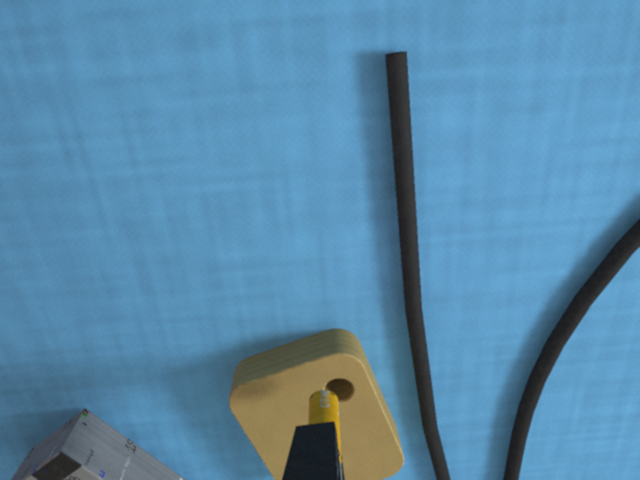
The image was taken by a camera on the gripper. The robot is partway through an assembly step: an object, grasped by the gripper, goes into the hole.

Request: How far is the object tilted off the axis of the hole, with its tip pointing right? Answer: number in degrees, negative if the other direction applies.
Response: +2.0
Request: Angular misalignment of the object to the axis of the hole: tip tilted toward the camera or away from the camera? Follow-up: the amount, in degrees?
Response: 1.7 deg away
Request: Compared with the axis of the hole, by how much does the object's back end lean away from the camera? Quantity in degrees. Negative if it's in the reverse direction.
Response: -1.7
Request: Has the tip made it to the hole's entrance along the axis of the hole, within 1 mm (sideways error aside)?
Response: No
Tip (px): (323, 400)
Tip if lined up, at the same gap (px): (341, 413)
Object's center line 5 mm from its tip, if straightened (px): (324, 411)
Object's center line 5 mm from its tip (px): (323, 410)
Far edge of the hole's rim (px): (339, 401)
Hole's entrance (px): (338, 390)
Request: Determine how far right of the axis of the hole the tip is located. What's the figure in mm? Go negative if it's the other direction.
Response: -6.0
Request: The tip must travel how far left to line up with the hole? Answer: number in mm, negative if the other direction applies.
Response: -6.0
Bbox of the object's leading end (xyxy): [309, 389, 337, 411]
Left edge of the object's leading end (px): (309, 401)
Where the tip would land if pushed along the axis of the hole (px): (322, 378)
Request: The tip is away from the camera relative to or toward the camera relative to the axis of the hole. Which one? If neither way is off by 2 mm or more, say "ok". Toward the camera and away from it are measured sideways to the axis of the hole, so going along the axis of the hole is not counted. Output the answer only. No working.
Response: Toward
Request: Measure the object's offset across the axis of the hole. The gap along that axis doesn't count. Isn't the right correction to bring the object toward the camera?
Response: No
